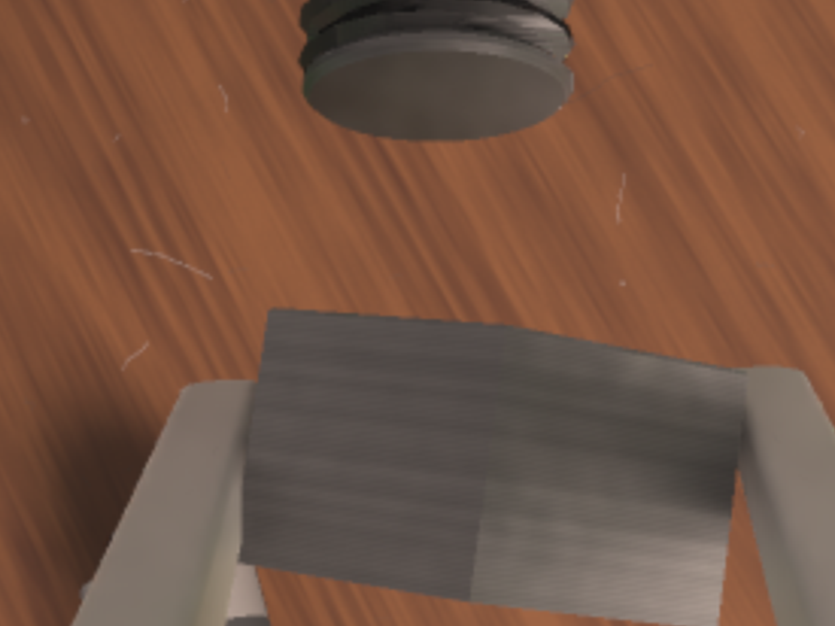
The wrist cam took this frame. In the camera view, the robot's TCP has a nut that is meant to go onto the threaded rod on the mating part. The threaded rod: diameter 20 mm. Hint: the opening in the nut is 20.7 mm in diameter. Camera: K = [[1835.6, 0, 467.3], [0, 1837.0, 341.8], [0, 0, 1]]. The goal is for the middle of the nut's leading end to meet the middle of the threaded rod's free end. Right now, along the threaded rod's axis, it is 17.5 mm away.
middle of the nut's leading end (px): (508, 351)
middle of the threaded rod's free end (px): (437, 99)
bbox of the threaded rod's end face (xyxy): [310, 50, 564, 141]
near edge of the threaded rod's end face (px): (434, 50)
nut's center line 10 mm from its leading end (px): (489, 491)
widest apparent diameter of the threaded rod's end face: 254 px
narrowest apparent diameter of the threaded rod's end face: 91 px
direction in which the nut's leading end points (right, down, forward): [0.14, -0.99, 0.09]
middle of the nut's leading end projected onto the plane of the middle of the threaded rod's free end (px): (504, 118)
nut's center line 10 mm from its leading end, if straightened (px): (510, 491)

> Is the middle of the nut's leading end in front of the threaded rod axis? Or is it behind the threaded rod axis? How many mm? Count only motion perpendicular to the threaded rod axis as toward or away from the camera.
4.1 mm behind

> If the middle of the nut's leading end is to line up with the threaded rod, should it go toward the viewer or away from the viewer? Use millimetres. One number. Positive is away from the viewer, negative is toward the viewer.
-4.1

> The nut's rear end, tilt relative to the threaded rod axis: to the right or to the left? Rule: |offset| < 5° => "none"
left

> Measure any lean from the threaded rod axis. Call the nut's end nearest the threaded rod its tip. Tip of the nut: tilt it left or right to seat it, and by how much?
Left by 9°

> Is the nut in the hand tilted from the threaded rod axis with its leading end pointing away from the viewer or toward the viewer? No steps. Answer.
toward
